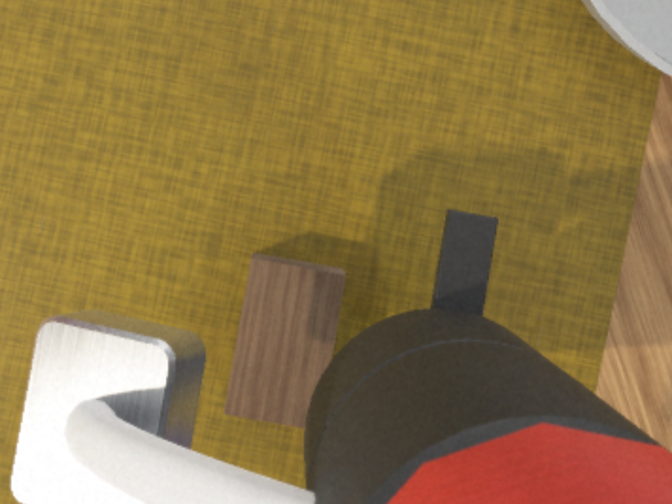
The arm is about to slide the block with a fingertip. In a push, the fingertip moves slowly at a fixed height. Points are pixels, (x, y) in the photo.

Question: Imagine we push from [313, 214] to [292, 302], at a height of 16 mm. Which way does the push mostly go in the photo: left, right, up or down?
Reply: down

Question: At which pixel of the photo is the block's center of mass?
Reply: [285, 338]

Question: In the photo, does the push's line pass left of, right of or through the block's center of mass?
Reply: Through it

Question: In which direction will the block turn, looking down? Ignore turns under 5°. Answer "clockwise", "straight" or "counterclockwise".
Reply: straight
